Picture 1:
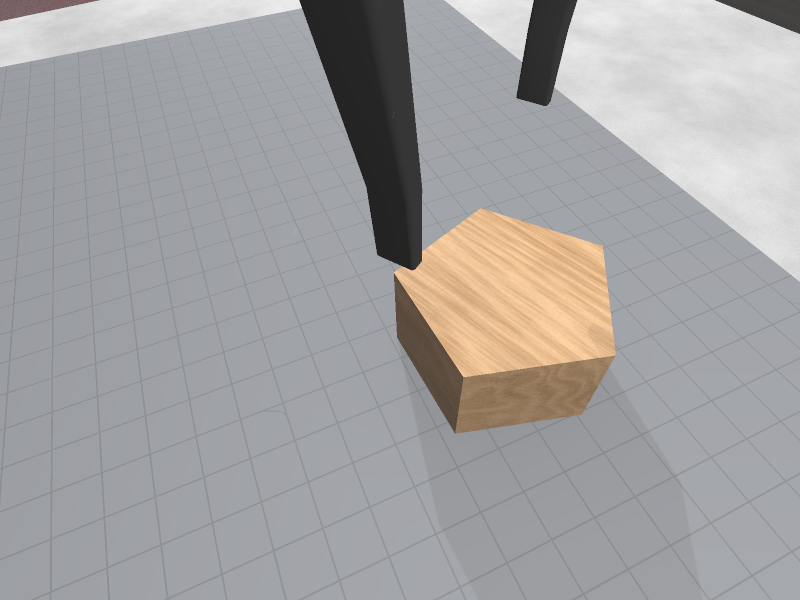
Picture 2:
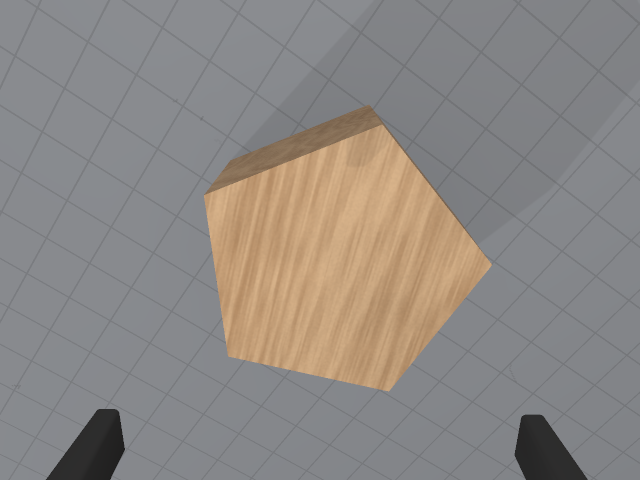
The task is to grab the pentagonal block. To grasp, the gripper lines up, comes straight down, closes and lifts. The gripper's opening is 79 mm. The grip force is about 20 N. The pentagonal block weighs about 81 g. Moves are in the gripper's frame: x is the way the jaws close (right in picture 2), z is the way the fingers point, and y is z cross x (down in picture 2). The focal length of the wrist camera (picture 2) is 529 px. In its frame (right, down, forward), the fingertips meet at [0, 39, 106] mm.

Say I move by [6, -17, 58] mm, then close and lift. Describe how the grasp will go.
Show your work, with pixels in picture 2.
Open fingertips: [206, 244] and [477, 247]
Their height above the table: 17 mm
Way in: clear.
The fingers overlap it by 21 mm from their tips.
Width at the pads: 69 mm
Once gripped, the pads press on it head-on.
Weight: about 81 g
Center of mass: [337, 245], 3 mm horizontally from the middle of where it's gripped
The pads can hold that.
Answer: It's held firmly, and lifts cleanly.
